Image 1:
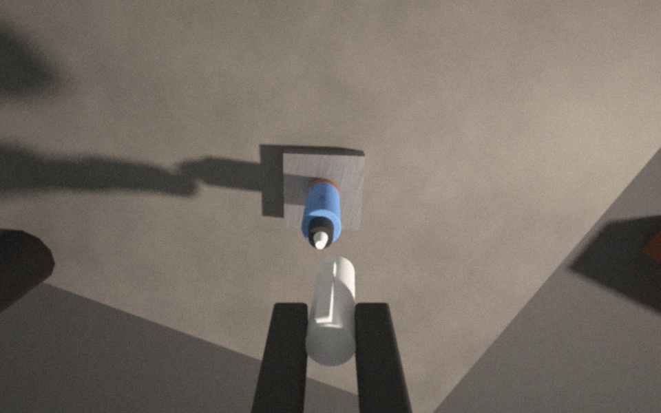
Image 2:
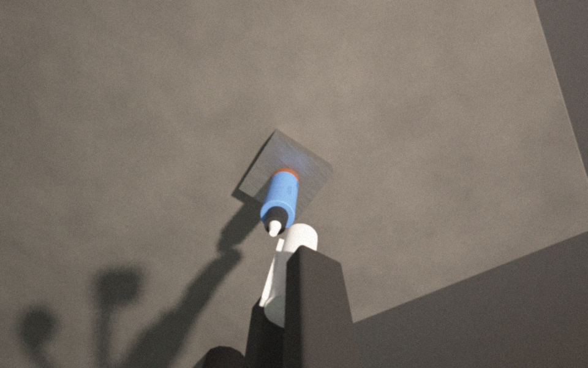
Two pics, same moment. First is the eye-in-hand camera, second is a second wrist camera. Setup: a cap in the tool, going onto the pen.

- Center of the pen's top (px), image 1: (320, 245)
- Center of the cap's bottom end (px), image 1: (335, 272)
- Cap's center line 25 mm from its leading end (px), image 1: (333, 299)
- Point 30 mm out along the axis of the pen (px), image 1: (318, 278)
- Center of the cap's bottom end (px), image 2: (301, 237)
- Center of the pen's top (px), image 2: (273, 233)
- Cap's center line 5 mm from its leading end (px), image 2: (300, 242)
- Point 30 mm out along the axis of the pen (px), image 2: (265, 266)
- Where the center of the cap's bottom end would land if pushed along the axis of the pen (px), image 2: (301, 234)
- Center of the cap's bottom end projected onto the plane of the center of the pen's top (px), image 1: (335, 269)

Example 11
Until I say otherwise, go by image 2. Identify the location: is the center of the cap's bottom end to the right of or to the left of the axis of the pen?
Right

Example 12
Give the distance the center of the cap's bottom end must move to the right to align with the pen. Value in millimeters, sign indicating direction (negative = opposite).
-16.5

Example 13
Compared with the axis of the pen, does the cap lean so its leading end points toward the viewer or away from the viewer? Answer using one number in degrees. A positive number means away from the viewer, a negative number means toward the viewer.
-1.7

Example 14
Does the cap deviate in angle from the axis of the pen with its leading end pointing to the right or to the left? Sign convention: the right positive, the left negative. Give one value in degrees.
4.0

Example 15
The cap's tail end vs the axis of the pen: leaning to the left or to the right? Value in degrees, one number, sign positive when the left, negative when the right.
4.0

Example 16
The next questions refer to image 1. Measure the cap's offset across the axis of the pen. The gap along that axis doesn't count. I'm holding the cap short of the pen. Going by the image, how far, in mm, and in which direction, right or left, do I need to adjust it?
8.3 mm, left

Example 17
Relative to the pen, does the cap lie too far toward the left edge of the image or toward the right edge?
It lies too far toward the right edge.
